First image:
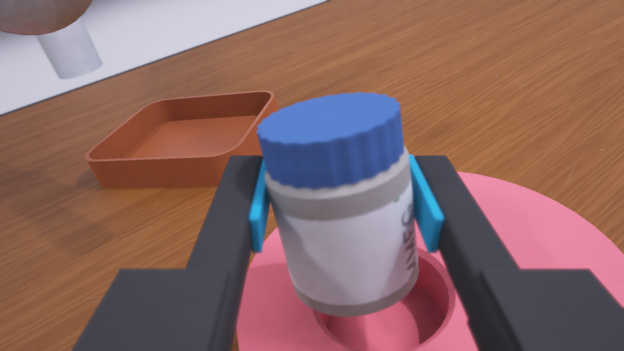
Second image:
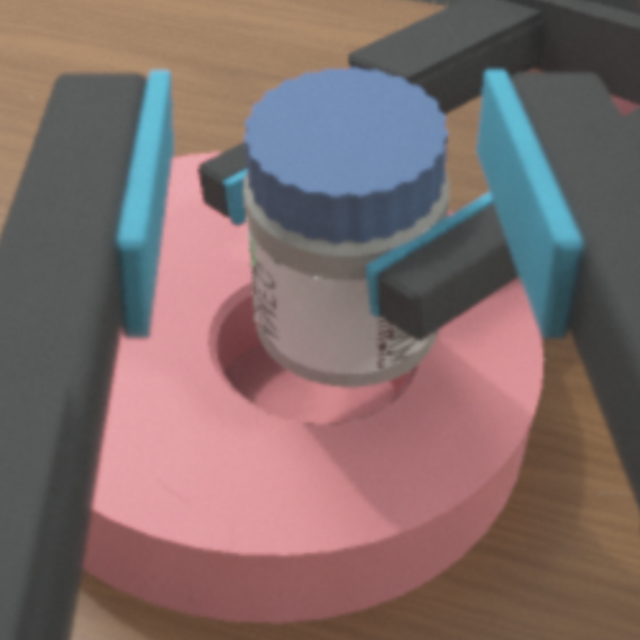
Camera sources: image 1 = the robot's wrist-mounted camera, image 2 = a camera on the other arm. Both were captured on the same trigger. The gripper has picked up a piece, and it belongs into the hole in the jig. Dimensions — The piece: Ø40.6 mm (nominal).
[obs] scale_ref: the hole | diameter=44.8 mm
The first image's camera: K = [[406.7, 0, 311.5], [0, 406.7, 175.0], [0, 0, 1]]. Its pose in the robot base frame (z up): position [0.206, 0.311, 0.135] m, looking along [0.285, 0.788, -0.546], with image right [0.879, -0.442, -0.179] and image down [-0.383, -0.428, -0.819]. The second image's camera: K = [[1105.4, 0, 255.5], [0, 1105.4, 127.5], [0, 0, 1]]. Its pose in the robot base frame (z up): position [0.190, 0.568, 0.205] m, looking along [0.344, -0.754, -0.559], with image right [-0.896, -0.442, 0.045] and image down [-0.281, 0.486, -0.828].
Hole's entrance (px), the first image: x=380, y=290
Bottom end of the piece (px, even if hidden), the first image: x=354, y=273
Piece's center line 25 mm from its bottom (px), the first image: x=343, y=208
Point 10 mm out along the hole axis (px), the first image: x=377, y=269
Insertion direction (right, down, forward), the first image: [0.18, 0.82, 0.55]
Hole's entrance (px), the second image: x=313, y=341
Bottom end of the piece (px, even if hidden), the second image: x=347, y=318
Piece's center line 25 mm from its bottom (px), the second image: x=346, y=237
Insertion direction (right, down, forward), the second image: [-0.04, 0.83, 0.56]
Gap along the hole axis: 12.0 mm
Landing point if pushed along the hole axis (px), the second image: x=342, y=357
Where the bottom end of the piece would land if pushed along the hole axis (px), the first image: x=359, y=298
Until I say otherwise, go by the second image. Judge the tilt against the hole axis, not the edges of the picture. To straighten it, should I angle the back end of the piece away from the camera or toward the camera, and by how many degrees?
Away from the camera, 6 degrees
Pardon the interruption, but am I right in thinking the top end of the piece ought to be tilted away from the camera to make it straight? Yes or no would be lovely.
Yes
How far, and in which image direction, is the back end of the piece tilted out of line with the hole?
5° to the left
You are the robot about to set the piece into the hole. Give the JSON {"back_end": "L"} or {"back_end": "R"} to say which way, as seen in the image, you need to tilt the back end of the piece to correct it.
{"back_end": "R"}
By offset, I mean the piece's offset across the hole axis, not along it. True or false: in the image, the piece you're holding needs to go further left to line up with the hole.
True
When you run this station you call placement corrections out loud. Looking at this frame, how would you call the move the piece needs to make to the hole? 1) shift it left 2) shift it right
1
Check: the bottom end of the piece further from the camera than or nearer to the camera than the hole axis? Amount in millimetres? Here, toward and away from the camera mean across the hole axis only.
3.8 mm nearer
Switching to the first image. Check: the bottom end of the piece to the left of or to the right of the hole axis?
Left
